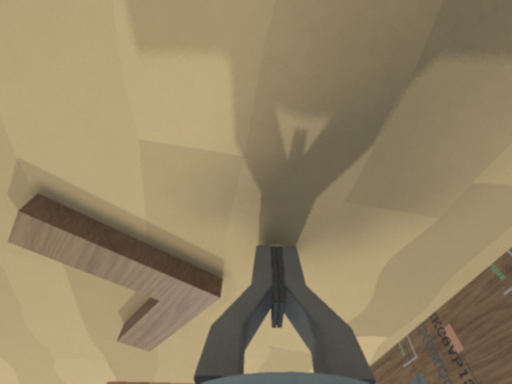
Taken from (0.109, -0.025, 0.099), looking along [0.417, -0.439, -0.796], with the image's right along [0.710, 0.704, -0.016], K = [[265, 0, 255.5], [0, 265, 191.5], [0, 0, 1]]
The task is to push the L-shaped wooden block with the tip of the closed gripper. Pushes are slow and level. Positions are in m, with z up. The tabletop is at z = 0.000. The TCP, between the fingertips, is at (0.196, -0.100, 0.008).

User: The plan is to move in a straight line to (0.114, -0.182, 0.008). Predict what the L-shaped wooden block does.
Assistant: It slides, and turns counterclockwise by about 30° (seen from above).
